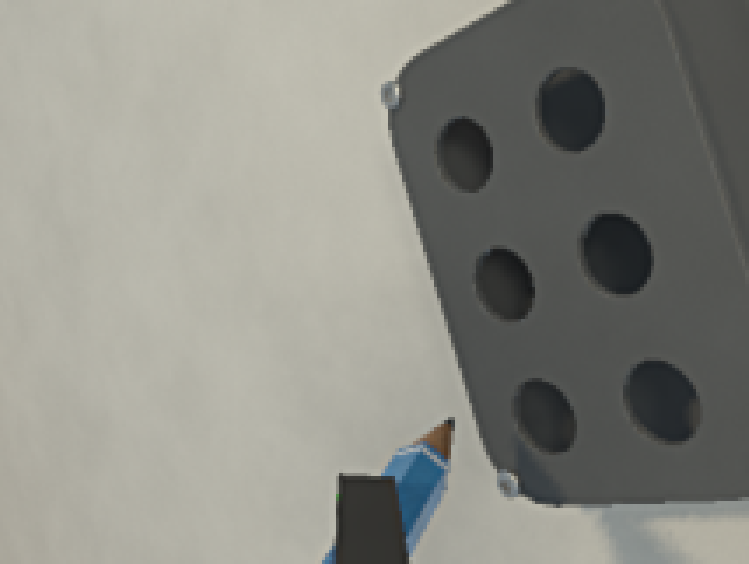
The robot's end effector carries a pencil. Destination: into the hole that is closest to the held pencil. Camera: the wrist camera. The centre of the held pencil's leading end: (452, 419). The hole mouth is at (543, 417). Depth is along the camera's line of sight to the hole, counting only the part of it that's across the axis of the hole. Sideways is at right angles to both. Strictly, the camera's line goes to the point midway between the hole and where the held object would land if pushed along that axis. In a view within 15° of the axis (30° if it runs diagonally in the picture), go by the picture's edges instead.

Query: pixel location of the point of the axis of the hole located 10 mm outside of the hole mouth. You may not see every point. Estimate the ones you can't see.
(510, 433)

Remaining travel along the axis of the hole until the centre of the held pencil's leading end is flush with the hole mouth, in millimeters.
22 mm

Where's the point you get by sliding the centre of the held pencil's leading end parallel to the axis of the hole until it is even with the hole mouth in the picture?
(528, 387)

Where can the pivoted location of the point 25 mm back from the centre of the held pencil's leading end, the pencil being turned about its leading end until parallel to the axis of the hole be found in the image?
(351, 463)

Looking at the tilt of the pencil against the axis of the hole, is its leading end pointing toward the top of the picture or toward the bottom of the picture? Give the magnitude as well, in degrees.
Up, 17 degrees

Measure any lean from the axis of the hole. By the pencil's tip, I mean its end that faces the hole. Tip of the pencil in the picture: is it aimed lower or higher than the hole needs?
higher

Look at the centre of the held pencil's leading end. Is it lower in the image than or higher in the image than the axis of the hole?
Higher

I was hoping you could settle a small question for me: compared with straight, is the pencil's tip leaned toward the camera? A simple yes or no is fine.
No

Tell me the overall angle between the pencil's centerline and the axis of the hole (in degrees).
28 degrees

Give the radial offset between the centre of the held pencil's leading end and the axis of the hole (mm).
7 mm
